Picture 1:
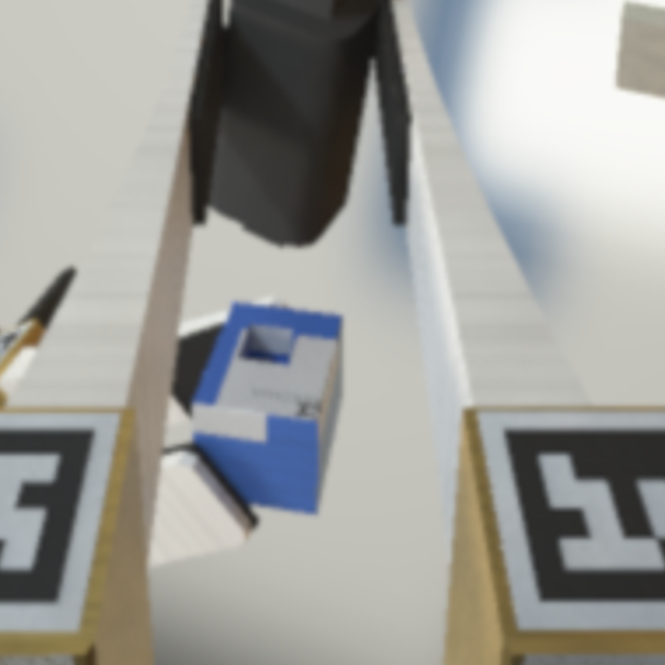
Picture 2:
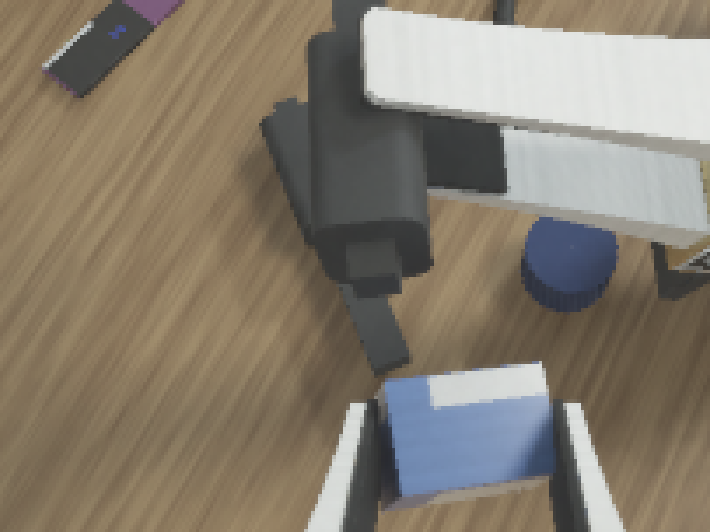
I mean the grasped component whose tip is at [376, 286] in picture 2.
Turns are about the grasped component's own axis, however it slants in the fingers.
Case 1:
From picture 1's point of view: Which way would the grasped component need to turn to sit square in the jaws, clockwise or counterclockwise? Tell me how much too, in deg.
counterclockwise, 27 degrees
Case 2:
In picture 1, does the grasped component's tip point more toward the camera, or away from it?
away
